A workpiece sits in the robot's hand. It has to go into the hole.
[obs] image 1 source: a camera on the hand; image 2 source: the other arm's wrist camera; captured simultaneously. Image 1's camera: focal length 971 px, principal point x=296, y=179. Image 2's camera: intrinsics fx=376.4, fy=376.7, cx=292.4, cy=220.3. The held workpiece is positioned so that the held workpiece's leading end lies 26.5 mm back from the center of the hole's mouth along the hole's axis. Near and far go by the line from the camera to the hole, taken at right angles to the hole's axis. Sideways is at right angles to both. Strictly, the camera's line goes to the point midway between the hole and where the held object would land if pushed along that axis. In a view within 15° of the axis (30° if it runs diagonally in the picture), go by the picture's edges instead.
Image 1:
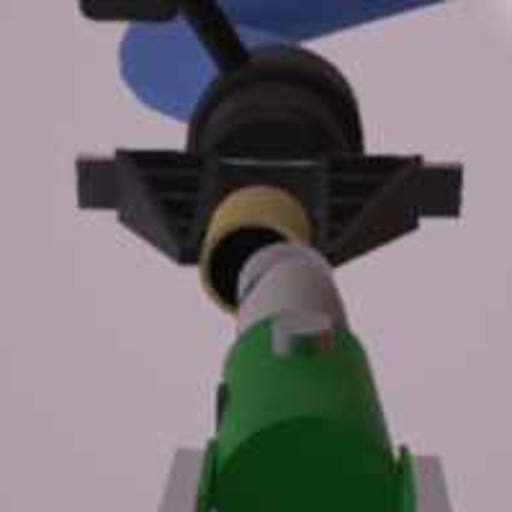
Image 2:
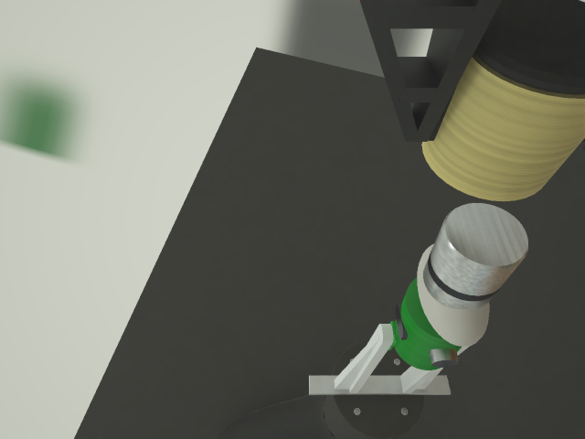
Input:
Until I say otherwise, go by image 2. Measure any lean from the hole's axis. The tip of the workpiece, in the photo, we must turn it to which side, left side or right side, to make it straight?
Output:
right
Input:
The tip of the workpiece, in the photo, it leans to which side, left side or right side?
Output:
left
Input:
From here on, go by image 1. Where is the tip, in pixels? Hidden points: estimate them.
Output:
x=287, y=287
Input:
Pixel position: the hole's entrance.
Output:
x=254, y=269
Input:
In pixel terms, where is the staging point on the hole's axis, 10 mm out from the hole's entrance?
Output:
x=252, y=284
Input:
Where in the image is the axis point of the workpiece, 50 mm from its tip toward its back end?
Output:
x=296, y=380
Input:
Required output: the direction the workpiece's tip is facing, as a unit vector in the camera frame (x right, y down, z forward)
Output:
[-0.05, -0.26, 0.96]
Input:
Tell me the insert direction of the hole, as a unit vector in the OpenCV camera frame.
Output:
[0.02, -0.30, 0.95]
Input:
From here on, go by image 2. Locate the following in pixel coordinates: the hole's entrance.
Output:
x=484, y=152
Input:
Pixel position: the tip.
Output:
x=485, y=232
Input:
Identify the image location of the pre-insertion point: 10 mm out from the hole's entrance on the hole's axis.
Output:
x=468, y=179
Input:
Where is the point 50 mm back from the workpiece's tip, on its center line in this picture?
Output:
x=443, y=303
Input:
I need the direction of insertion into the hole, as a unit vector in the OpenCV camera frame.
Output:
[0.00, -0.57, -0.82]
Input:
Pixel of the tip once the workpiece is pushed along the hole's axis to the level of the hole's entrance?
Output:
x=532, y=172
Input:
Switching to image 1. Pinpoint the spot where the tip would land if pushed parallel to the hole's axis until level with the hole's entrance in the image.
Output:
x=290, y=248
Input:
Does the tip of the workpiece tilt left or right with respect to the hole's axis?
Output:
Left
